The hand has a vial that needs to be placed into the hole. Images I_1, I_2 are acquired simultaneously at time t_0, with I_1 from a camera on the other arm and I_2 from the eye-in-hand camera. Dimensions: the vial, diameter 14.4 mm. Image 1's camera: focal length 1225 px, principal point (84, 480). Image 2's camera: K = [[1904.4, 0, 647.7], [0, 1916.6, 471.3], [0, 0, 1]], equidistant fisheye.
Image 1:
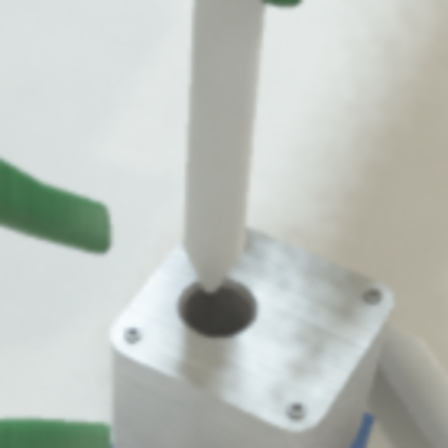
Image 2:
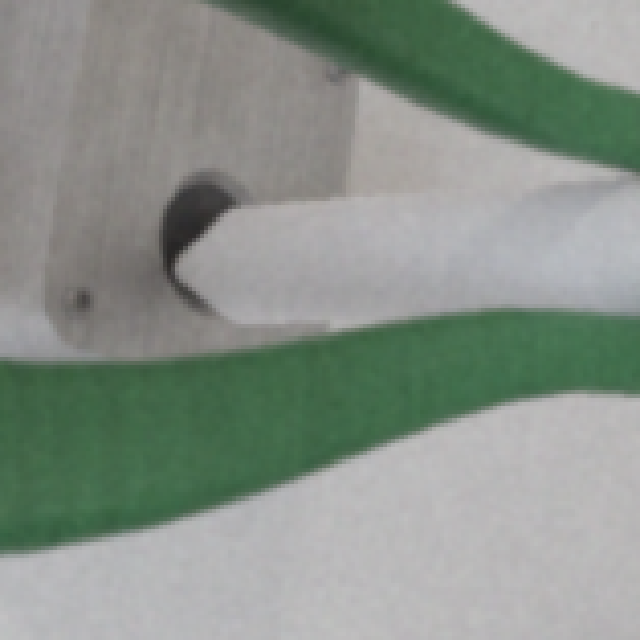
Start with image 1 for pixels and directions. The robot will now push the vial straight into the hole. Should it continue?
No. Tilt the vial's rear end 7 deg to the near side, pivoting on its tip. Shift the vial 2.2 mm right and 6.0 mm to the near side. Then push it straight in.
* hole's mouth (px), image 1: (217, 307)
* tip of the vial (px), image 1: (210, 287)
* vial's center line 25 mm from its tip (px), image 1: (216, 202)
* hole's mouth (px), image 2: (214, 243)
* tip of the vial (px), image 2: (186, 268)
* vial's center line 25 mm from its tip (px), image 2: (308, 262)
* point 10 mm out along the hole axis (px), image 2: (267, 237)
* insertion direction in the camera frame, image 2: [-0.83, 0.00, 0.56]
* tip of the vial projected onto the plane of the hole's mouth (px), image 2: (185, 269)
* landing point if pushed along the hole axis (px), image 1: (210, 288)

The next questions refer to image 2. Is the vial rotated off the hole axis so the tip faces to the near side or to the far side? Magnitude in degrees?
7 deg to the far side

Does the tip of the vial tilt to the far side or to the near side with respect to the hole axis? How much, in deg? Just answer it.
7 deg to the far side
